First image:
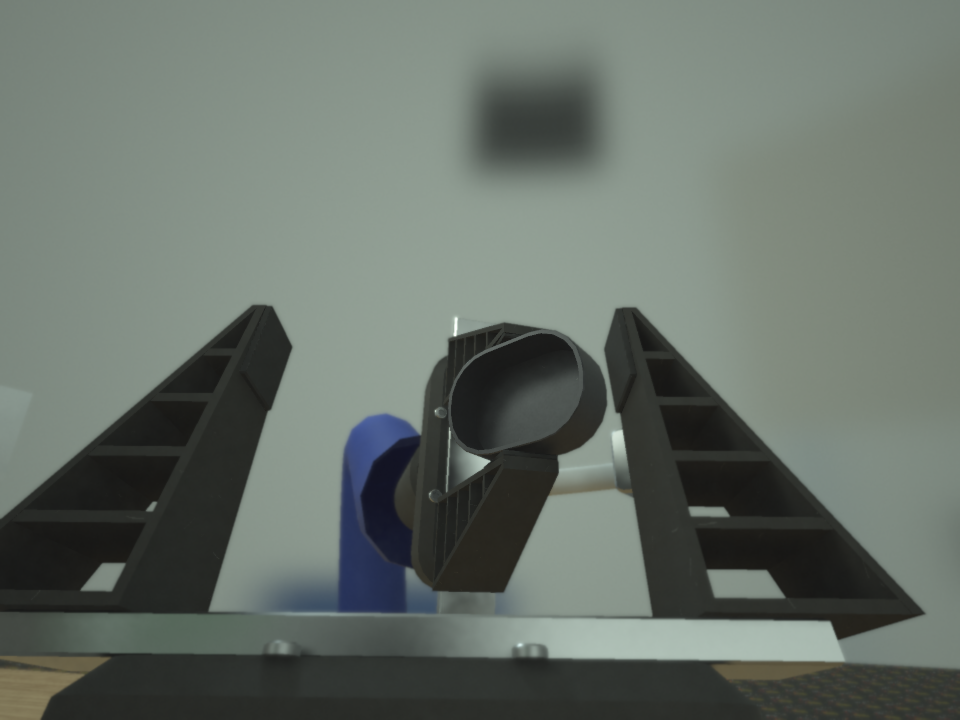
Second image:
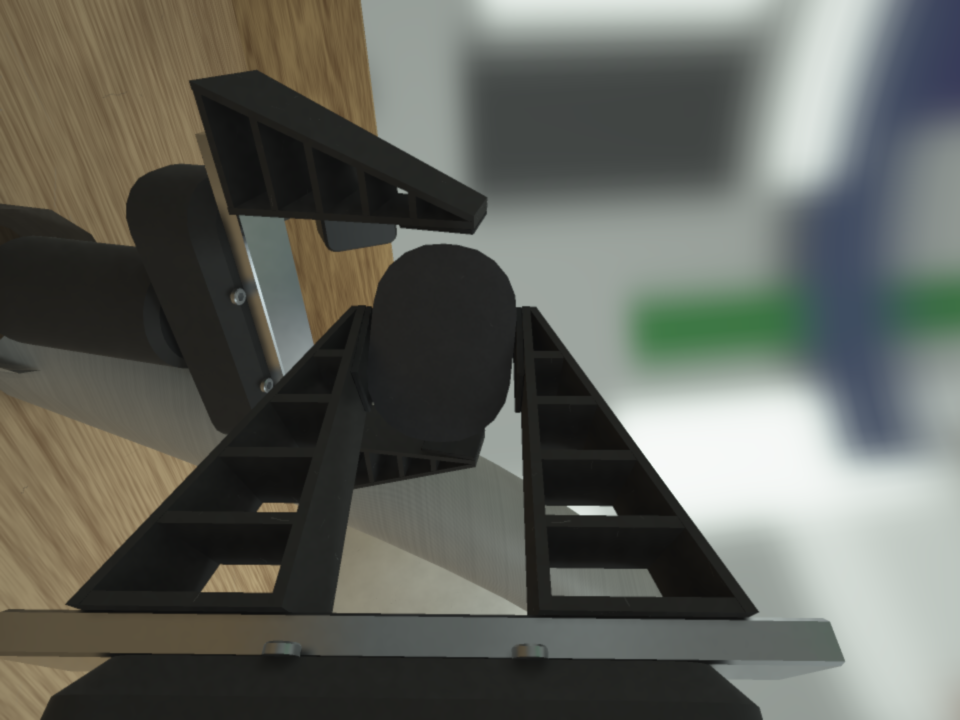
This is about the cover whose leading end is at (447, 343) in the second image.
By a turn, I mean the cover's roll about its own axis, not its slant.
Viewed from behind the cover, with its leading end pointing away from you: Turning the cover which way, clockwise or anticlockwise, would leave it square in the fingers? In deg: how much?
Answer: anticlockwise, 5°
